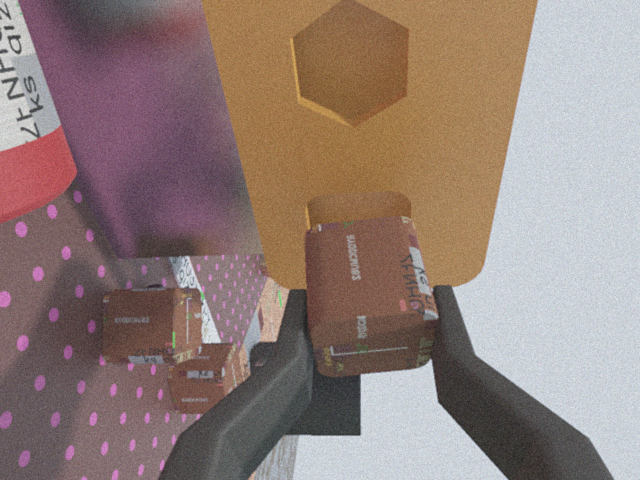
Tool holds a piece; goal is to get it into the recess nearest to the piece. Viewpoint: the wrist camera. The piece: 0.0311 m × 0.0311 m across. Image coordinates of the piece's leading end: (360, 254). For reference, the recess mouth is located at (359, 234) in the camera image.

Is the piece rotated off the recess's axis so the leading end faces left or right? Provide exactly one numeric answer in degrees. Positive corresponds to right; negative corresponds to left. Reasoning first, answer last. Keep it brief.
Leading end at (360, 254)
30 mm back along its center line: (373, 345)
If it were straight, that would be at (361, 336)
The difference has a component of 11.9 px right
At about 3.99 px/mm, that's 11.9 / 3.99 = 3.0 mm
Its tail end leans asin(3.0 / 30) = 6° that way, so its leading end points left
Answer: -6
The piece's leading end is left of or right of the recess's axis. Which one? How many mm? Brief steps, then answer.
Leading end at (360, 254), recess at (359, 234)
Gap along the axis ≈ 16.8 mm
Pushed straight in, it lands at (359, 219)
Its miss has a component of 0.6 px right
Scale that way ≈ 3.04 px/mm
Offset = 0.6 / 3.04 = 0.2 mm
Answer: 0.2 mm right
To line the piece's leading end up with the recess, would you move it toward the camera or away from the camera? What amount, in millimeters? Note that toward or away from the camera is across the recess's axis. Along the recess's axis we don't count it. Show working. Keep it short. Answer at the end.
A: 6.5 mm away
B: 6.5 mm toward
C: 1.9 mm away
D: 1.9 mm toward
Leading end at (360, 254), recess at (359, 234)
Gap along the axis ≈ 16.8 mm
Pushed straight in, it lands at (359, 219)
Its miss has a component of 15.1 px toward the camera
Scale that way ≈ 2.34 px/mm
Offset = 15.1 / 2.34 = 6.5 mm
Answer: A
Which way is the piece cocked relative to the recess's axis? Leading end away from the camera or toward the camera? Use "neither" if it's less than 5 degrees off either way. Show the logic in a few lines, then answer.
Leading end at (360, 254)
30 mm back along its center line: (373, 345)
If it were straight, that would be at (361, 336)
The difference has a component of 9.6 px away from the camera
At about 2.39 px/mm, that's 9.6 / 2.39 = 4.0 mm
Its tail end leans asin(4.0 / 30) = 8° that way, so its leading end points toward the camera
Answer: Toward
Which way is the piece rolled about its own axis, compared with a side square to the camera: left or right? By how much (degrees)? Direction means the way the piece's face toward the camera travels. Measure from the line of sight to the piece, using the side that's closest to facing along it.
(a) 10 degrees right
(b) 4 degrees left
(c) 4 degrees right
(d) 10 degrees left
c
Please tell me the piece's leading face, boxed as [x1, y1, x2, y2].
[303, 214, 413, 288]
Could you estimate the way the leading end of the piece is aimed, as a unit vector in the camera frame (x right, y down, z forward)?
[-0.05, -0.76, 0.64]
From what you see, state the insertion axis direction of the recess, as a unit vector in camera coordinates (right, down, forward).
[0.06, -0.68, 0.74]
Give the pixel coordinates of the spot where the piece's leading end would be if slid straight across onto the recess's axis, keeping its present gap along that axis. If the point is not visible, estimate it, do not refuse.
(359, 269)
